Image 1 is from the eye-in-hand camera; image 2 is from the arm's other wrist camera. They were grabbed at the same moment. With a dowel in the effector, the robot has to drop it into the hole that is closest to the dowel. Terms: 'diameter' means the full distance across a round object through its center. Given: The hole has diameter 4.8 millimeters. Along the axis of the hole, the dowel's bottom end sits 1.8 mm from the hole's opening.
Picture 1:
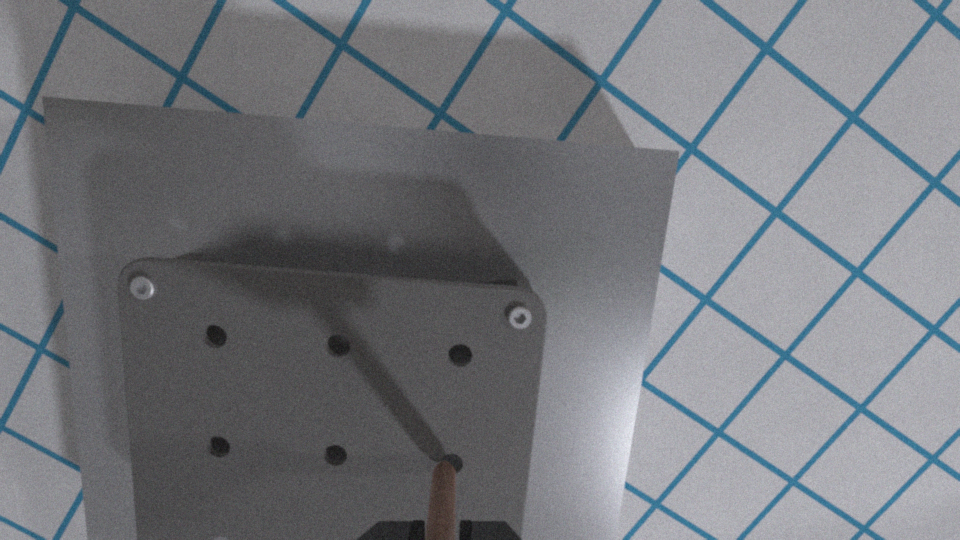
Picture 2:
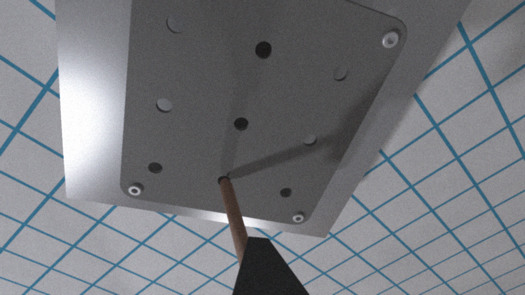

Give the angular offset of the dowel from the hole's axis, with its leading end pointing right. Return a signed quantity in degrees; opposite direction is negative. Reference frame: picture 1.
-1

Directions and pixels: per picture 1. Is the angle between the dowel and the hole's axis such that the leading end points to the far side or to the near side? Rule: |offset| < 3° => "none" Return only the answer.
far side

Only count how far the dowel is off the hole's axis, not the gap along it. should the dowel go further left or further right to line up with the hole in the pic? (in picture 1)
further right
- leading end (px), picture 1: [444, 468]
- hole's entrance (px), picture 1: [451, 464]
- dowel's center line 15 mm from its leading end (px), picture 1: [442, 500]
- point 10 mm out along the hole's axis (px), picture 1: [448, 494]
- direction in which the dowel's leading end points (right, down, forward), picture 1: [-0.05, -0.01, 1.00]
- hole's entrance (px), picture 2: [224, 181]
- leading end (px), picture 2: [224, 181]
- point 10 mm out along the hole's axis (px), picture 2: [223, 200]
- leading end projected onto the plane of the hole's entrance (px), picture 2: [225, 178]
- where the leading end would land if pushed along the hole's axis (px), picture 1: [445, 463]
